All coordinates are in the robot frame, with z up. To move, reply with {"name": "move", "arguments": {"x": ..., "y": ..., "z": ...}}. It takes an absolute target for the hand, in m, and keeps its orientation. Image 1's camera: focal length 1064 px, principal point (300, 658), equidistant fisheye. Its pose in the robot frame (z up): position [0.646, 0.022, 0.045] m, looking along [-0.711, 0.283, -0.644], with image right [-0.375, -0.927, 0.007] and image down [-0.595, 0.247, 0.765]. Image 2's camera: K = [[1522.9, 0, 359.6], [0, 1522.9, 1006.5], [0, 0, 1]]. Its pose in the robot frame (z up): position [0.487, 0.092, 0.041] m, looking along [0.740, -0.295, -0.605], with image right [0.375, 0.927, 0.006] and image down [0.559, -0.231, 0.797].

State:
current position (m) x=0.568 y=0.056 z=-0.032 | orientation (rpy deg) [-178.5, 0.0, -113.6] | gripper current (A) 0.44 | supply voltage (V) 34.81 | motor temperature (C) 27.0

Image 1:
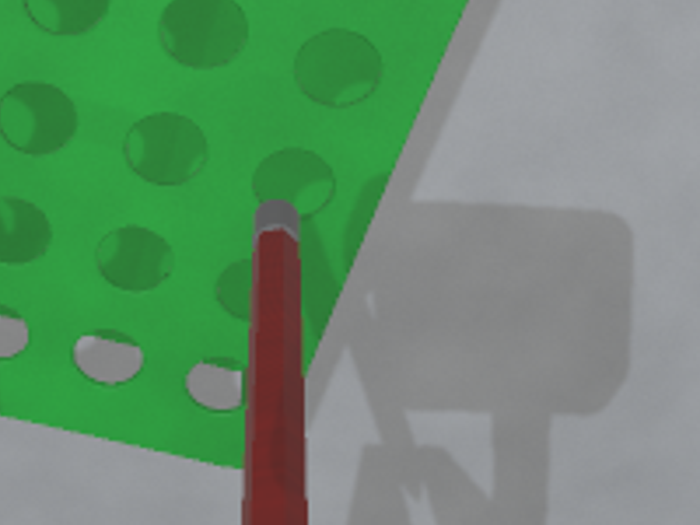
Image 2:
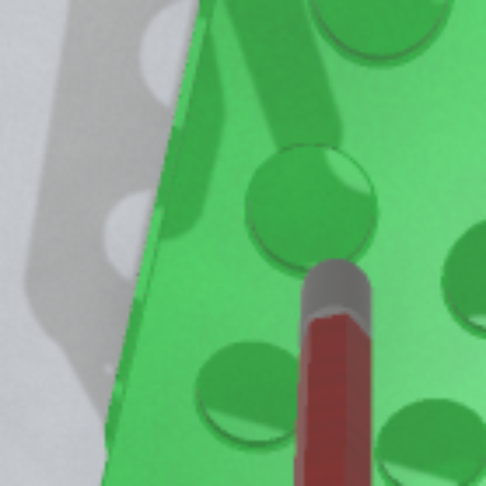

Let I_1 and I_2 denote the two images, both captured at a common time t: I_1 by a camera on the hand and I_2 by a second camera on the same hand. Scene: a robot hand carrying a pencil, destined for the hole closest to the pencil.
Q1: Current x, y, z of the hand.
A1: x=0.568 y=0.056 z=-0.032
